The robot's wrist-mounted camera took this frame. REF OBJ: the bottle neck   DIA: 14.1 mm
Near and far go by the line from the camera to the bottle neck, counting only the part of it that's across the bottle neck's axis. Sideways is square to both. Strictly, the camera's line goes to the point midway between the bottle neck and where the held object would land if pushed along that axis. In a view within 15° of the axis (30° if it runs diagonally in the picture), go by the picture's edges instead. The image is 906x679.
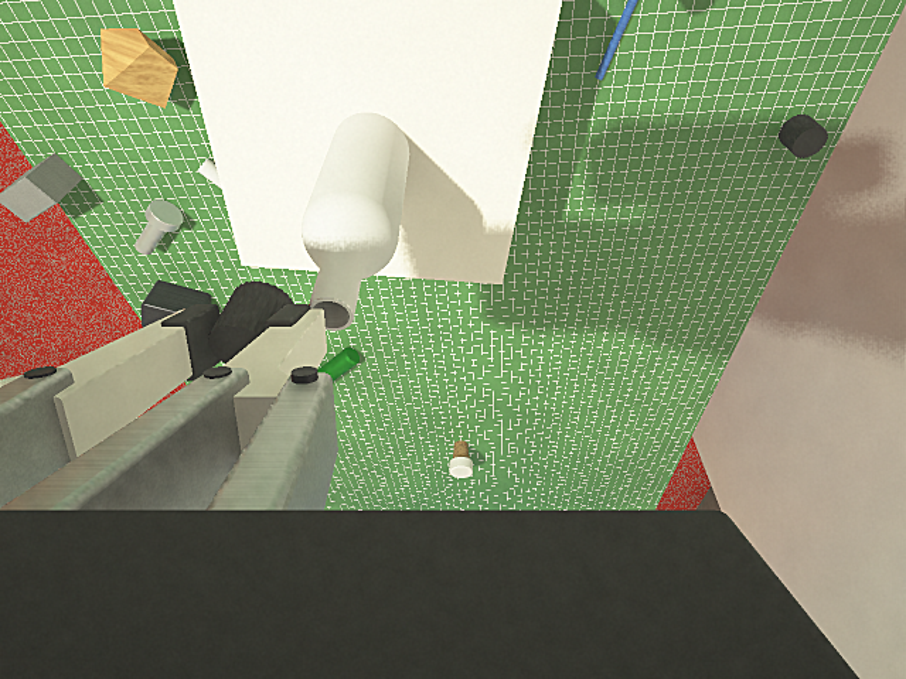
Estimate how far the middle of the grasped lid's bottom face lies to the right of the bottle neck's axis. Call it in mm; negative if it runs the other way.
-18.8
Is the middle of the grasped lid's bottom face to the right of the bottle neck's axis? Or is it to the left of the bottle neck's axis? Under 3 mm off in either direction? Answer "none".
Left
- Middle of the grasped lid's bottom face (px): [265, 305]
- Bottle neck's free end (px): [330, 315]
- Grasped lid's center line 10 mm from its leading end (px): [253, 329]
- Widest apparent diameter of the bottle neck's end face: 47 px
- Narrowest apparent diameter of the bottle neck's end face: 32 px
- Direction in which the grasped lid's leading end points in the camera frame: [0.07, -0.71, 0.70]
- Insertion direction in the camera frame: [0.00, -0.72, 0.70]
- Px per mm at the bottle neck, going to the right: 3.4
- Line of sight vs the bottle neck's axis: 45°
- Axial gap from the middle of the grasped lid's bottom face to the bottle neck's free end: 2.6 mm
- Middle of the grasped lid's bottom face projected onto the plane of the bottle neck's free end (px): [267, 299]
